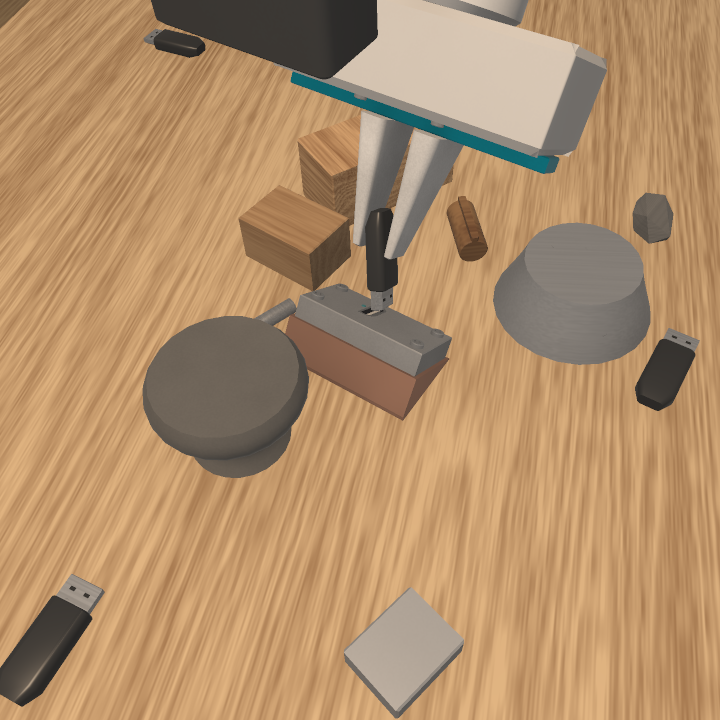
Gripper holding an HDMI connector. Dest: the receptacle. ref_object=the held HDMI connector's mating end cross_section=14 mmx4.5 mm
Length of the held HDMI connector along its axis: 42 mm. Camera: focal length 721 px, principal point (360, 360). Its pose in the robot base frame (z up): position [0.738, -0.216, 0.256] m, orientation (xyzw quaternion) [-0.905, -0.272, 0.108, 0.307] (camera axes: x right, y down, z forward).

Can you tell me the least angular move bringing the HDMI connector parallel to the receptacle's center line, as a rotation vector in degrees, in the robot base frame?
[-6, 14, -9]

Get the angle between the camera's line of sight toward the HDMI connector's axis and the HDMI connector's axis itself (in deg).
72°

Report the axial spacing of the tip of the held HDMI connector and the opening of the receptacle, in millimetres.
3.6 mm

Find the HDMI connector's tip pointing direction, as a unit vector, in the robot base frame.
[0.29, -0.40, -0.87]

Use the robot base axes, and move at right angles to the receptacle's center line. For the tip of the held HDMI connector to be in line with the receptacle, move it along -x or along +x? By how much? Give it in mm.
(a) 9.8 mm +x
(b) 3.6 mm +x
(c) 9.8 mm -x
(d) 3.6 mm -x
d

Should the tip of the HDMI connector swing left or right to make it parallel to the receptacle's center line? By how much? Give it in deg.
Left, 18°

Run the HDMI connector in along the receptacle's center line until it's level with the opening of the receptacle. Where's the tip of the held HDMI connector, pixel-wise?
(381, 313)

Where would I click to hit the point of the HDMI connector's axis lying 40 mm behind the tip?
(380, 216)

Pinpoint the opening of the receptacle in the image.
(373, 311)

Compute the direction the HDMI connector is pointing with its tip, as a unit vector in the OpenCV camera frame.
[0.04, 0.93, 0.38]

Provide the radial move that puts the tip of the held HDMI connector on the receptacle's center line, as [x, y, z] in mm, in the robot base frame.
[-3.6, -0.6, 0.4]

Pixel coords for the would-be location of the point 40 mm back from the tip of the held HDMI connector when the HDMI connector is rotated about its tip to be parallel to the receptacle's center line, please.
(410, 220)
